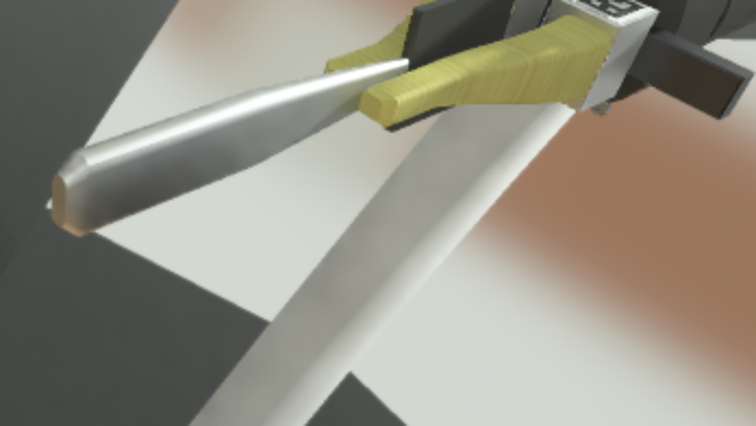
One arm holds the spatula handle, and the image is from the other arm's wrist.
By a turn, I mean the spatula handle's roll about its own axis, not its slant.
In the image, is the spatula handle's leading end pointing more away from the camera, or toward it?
Toward
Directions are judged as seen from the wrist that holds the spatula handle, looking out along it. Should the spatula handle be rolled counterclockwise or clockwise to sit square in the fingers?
Counterclockwise
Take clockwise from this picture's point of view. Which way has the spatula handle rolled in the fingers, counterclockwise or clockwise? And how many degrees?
7° counterclockwise
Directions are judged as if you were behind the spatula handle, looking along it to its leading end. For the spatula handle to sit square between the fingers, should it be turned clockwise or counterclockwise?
Counterclockwise
